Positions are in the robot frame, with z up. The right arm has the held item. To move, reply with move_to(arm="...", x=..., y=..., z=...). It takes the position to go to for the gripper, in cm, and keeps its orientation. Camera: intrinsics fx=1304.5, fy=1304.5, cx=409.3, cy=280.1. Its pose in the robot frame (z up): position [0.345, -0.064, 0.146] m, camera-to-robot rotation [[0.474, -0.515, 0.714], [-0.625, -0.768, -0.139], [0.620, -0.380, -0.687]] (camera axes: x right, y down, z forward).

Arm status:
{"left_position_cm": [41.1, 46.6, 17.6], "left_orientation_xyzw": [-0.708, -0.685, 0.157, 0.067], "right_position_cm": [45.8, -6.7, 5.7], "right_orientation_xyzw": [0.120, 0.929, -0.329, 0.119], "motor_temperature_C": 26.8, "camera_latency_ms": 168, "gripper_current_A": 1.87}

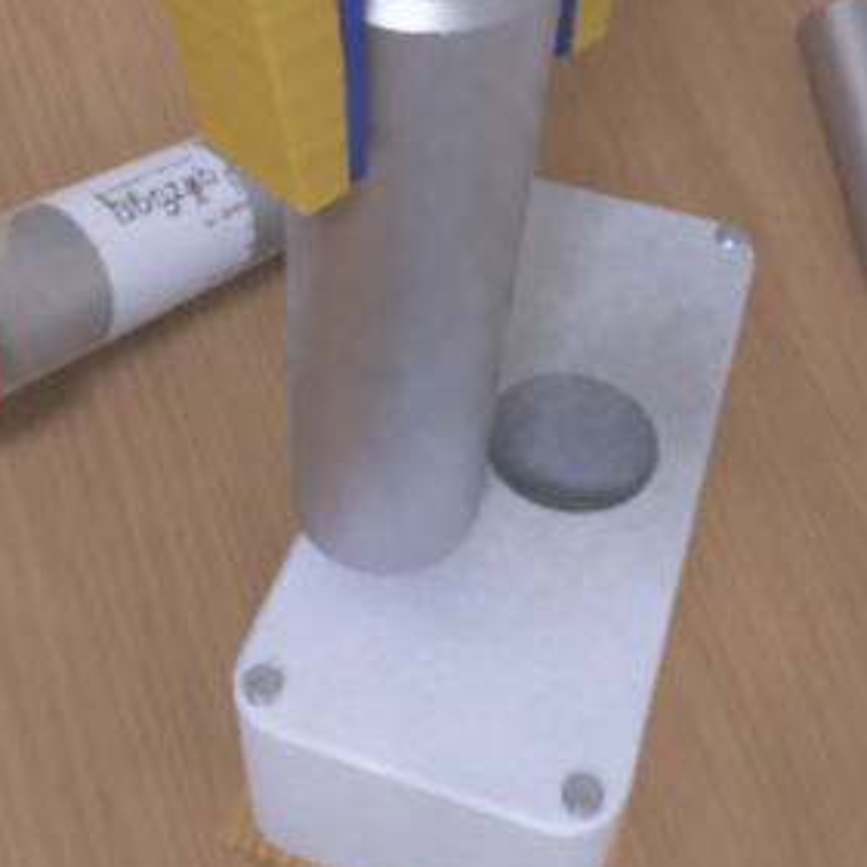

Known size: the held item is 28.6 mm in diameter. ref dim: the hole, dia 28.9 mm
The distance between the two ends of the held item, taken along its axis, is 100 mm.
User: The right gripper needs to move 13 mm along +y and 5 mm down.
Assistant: move_to(arm="right", x=45.8, y=-5.4, z=5.2)
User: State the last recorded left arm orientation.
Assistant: [-0.708, -0.685, 0.157, 0.067]
